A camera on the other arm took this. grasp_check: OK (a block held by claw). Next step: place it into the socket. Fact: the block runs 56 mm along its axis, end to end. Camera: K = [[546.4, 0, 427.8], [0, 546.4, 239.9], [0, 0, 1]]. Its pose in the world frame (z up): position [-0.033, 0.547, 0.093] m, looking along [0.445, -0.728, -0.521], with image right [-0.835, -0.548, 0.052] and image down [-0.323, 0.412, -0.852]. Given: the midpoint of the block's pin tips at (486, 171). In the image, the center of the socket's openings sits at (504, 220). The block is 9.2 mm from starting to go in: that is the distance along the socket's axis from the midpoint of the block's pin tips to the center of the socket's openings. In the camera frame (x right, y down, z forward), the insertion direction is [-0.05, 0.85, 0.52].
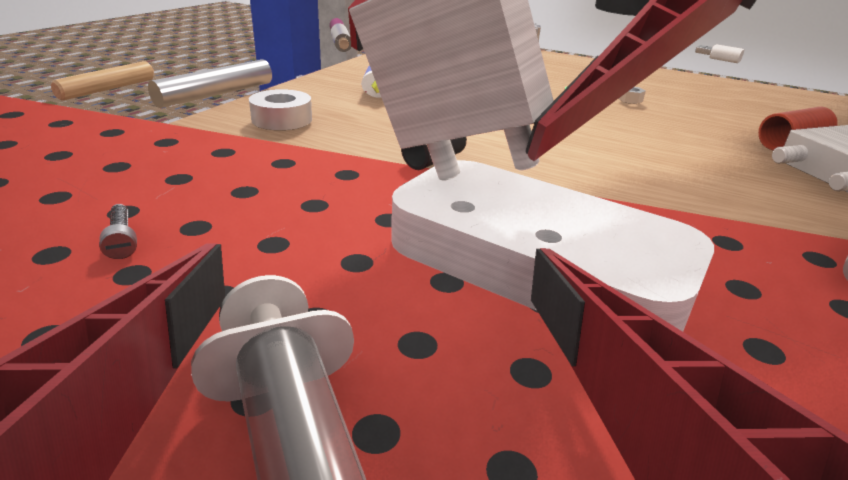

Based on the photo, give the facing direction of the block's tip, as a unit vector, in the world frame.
[-0.40, -0.08, -0.91]

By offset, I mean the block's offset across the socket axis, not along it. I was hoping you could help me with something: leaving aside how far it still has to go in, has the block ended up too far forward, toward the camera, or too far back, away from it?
back

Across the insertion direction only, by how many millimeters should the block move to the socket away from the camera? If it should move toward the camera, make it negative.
-12.6 mm

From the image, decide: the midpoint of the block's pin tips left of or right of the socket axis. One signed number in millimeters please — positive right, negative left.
-6.9

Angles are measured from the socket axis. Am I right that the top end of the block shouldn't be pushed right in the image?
No

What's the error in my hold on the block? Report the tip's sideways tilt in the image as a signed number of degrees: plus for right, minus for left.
23°

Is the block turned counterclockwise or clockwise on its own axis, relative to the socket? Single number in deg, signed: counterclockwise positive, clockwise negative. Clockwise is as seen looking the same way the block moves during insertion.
0

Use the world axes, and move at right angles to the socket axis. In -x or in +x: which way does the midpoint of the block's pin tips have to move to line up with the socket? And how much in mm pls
-x, 11.4 mm

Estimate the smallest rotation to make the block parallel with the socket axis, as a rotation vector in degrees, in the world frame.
[5, -23, 0]

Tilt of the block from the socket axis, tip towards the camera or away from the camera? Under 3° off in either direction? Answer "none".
towards

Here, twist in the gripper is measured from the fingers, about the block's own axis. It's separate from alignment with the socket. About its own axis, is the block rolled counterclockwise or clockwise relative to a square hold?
counterclockwise
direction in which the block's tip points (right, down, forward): [0.33, 0.87, 0.36]
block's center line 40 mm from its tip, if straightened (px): (503, 32)
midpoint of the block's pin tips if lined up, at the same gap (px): (508, 192)
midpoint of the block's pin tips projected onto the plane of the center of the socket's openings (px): (483, 198)
